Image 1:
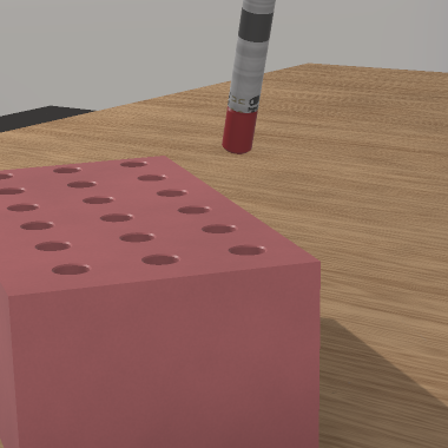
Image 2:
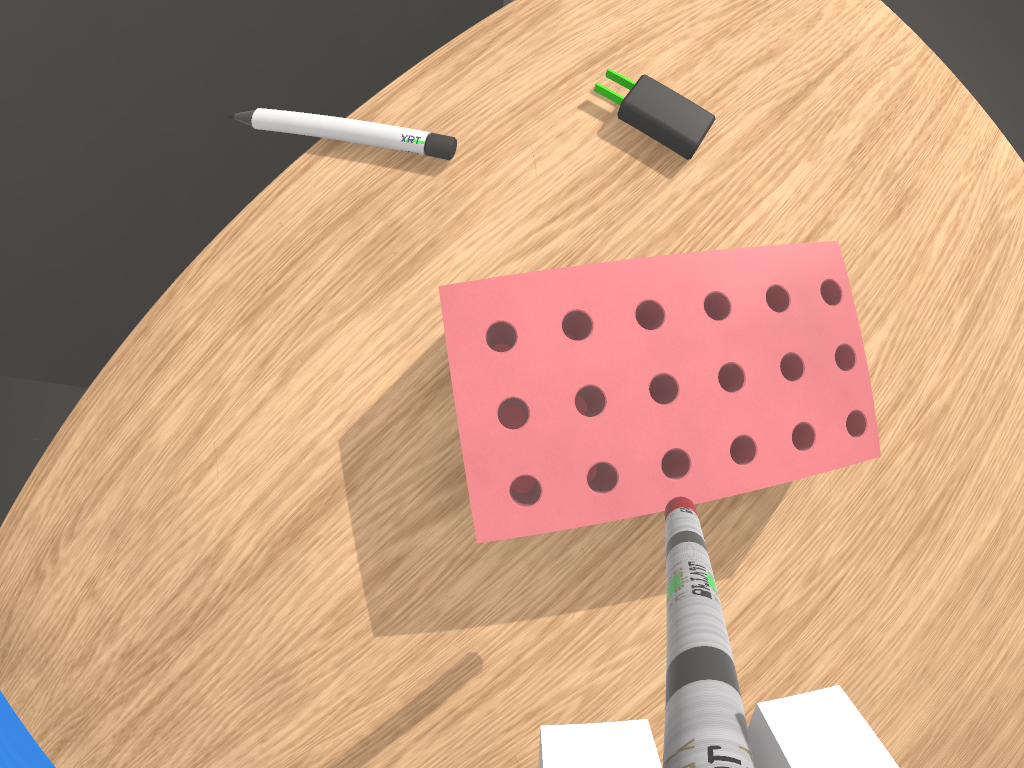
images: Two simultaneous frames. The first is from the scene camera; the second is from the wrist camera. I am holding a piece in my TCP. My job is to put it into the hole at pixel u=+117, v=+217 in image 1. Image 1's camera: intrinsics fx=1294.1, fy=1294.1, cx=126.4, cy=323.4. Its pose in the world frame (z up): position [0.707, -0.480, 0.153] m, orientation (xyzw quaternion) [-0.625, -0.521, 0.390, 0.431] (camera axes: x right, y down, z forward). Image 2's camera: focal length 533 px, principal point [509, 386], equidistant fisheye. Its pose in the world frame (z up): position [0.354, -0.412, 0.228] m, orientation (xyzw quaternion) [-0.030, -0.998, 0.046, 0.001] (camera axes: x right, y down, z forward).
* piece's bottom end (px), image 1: [236, 148]
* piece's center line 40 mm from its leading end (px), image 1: [254, 31]
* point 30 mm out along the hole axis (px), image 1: [113, 126]
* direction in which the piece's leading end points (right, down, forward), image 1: [-0.09, 0.82, 0.56]
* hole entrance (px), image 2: [664, 389]
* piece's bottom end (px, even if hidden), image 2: [680, 511]
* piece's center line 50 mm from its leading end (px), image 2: [688, 566]
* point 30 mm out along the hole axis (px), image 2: [692, 380]
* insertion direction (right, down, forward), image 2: [0.00, 0.09, 1.00]
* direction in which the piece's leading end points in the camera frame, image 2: [0.27, -0.02, 0.96]
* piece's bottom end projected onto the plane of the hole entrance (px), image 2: [661, 503]
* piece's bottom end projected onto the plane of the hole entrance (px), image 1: [237, 211]
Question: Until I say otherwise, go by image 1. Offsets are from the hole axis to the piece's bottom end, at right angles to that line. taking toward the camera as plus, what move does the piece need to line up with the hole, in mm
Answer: +4 mm
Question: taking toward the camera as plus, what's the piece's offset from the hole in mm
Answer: -4 mm
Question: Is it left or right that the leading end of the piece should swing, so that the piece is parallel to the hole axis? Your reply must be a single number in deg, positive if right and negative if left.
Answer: +8
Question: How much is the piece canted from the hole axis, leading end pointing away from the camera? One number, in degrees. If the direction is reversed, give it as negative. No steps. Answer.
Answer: +15
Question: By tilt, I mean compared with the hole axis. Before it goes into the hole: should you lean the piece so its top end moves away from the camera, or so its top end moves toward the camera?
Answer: away
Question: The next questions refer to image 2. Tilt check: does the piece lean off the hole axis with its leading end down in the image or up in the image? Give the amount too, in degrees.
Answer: up, 7 degrees
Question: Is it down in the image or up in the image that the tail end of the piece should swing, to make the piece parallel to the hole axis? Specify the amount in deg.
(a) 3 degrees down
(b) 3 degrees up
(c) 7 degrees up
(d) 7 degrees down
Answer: c
